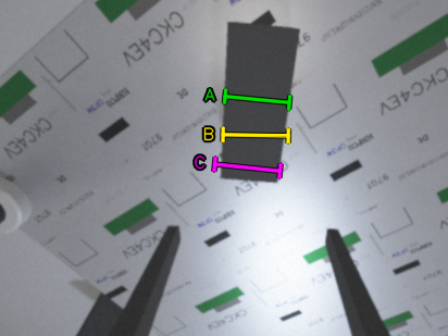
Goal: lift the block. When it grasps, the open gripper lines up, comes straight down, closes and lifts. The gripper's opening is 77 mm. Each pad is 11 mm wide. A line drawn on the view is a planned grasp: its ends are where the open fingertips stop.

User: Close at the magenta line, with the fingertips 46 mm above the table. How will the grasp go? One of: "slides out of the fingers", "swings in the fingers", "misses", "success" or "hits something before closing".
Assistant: swings in the fingers
